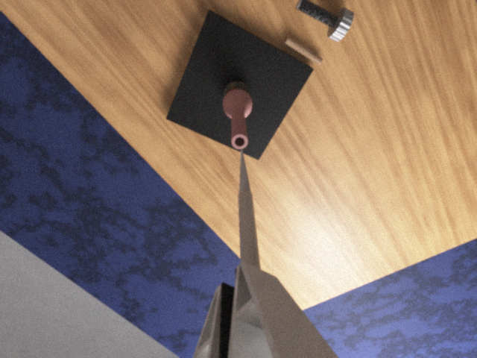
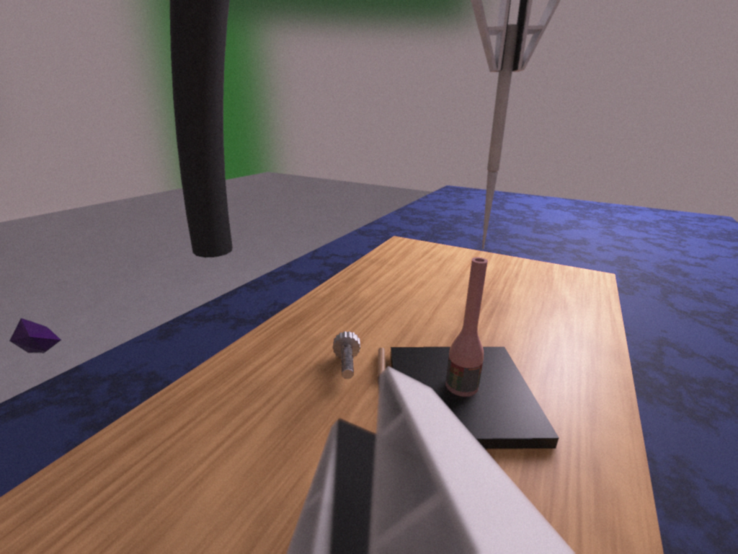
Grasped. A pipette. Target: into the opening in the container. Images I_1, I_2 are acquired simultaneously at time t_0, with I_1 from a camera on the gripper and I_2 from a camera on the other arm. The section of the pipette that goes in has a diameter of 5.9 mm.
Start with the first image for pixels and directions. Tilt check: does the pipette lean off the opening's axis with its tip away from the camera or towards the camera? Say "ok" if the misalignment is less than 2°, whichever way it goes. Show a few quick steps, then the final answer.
Tip at (241, 150)
50 mm back along its center line: (245, 195)
If it were straight, that would be at (245, 197)
The difference has a component of 1.9 px towards the camera
At about 1.74 px/mm, that's 1.9 / 1.74 = 1.1 mm
Its tail end leans asin(1.1 / 50) = 1° that way, so its tip points away from the camera
=> ok
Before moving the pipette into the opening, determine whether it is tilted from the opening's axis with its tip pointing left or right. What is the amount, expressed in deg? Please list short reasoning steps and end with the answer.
Tip at (241, 150)
50 mm back along its center line: (245, 195)
If it were straight, that would be at (245, 197)
The difference has a component of 0.3 px right
At about 2.12 px/mm, that's 0.3 / 2.12 = 0.1 mm
Its tail end leans asin(0.1 / 50) = 0° that way
=> 0°
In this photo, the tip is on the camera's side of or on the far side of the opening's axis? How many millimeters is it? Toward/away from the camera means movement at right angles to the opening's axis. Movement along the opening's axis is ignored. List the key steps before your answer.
The first image: tip at (241, 150), opening at (239, 141)
The second image: tip at (482, 249), opening at (479, 260)
Let g be the gap along the axis, d the offset away from the first image's camera, and s the offset to the right in the first image
s ≈ 1.0 mm
In the first image it looks 5.3 mm out along the axis: 0.42 g + 0.91 d - 0.01 s = 5.3
In the second image it looks 7.4 mm out along the axis: 0.94 g + 0.27 d + 0.23 s = 7.4
Solving: g = 6.9 mm, d = 2.7 mm
=> Far side, 2.7 mm
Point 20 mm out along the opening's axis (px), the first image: (240, 156)
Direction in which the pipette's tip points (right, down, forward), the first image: [-0.02, -0.51, 0.86]
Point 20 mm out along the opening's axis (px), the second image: (483, 230)
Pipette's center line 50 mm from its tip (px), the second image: (492, 170)
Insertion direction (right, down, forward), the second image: [-0.01, 0.91, 0.41]
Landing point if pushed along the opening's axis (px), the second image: (481, 258)
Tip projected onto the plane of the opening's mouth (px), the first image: (241, 145)
